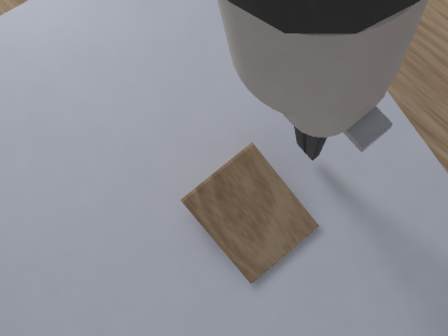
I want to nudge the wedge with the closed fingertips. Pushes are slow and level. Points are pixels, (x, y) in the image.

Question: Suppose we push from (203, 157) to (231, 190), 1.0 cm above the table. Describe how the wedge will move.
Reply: It slides along with almost no turn.
